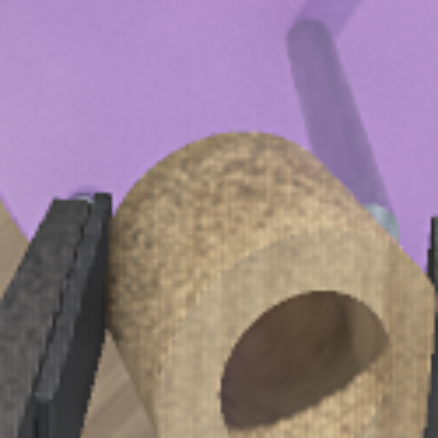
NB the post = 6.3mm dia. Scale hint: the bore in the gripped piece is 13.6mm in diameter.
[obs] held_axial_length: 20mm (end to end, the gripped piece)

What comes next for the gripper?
Swing the gripped piece's back end 14.5 degrees left, pivoting on its leading end. Shift the gripped piece 13 mm right and 4 mm away from the camera. Then slide it straight on.
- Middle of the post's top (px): [368, 242]
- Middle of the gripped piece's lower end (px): [226, 256]
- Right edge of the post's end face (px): [390, 237]
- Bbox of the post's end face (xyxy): [346, 221, 390, 263]
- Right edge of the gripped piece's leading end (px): [346, 212]
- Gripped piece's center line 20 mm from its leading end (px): [305, 375]
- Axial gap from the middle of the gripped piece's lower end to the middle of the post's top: 5 mm
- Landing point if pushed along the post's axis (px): [224, 230]
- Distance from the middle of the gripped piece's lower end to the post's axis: 13 mm
